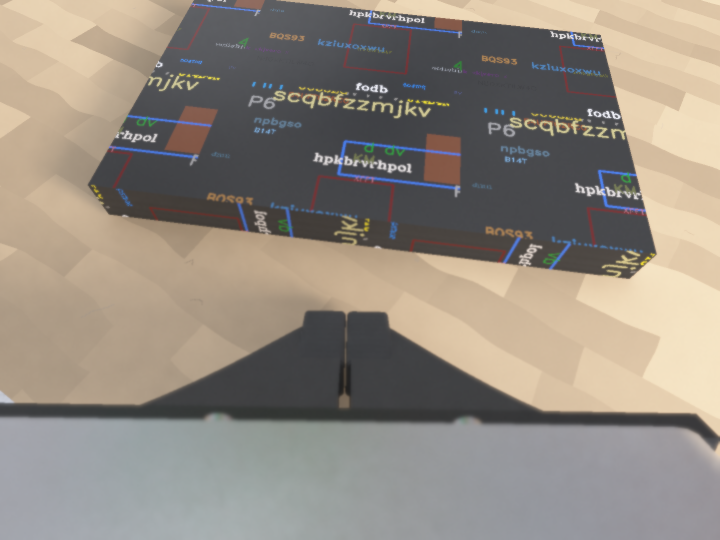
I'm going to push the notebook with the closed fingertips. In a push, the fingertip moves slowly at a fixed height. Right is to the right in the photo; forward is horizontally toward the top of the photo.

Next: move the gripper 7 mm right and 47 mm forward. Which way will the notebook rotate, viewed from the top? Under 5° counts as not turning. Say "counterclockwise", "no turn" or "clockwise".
no turn

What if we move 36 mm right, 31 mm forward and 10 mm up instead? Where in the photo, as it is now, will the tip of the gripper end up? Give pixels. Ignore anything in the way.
(486, 204)

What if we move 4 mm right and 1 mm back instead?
(362, 329)
